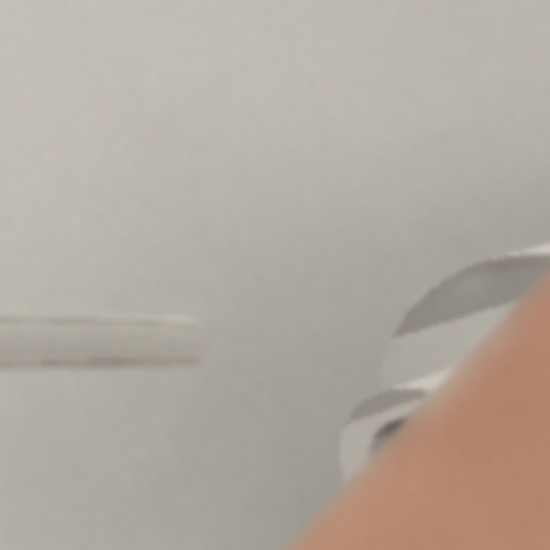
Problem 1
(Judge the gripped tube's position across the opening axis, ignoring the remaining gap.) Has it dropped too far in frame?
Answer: No

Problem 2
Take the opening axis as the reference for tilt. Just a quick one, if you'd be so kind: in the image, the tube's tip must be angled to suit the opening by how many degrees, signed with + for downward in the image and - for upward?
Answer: -4°

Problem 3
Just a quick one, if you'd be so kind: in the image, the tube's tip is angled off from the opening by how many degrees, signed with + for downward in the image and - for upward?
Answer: +4°

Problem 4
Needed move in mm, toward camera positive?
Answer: -7.3 mm

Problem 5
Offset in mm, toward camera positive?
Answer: 7.3 mm

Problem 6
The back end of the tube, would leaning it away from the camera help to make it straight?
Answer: Yes
